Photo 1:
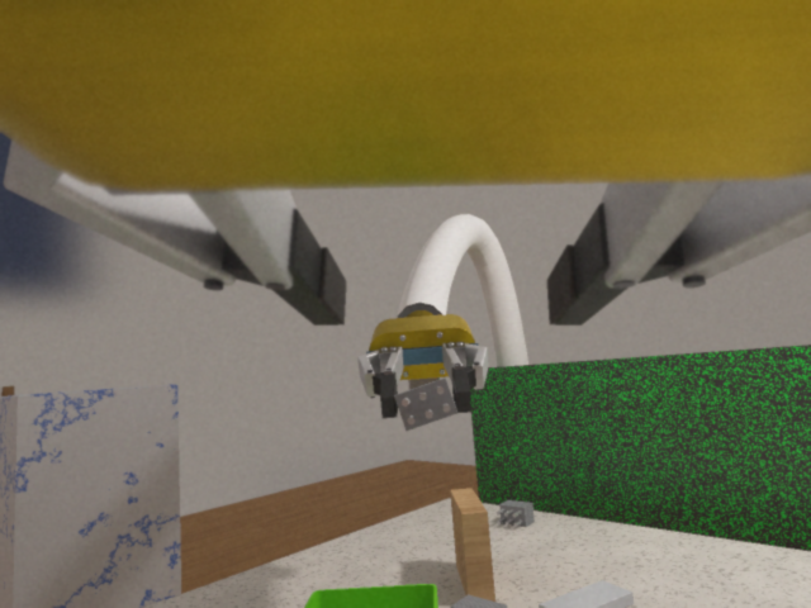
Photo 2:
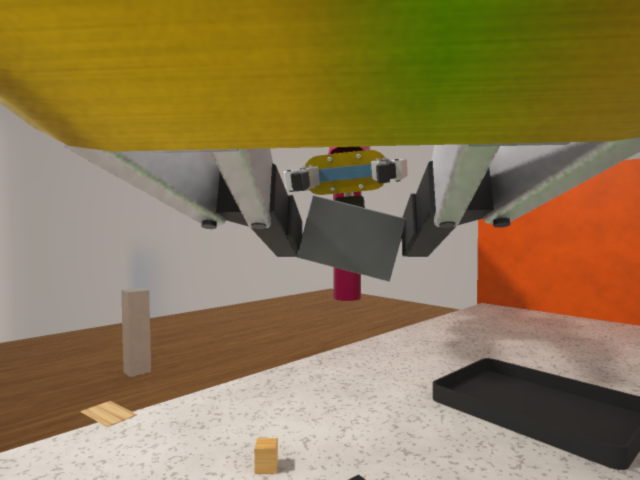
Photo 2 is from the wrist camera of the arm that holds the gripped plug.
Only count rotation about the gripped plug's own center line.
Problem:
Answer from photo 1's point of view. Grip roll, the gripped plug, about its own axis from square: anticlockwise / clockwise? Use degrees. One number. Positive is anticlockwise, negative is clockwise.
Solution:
15

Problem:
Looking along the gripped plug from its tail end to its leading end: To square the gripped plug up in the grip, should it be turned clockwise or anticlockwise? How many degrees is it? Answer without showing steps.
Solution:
15° anticlockwise
